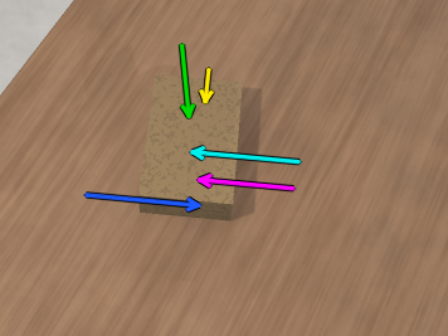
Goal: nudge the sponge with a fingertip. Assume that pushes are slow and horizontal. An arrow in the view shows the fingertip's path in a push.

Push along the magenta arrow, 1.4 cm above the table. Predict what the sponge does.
It slides, and turns clockwise by about 15° (seen from above).
